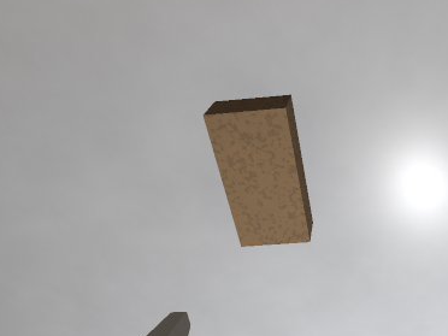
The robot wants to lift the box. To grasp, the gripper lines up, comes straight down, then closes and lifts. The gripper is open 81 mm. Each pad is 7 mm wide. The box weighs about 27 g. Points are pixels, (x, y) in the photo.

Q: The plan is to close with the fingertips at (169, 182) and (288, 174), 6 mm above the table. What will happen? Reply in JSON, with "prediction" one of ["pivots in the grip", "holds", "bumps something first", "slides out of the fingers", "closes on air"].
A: {"prediction": "bumps something first"}
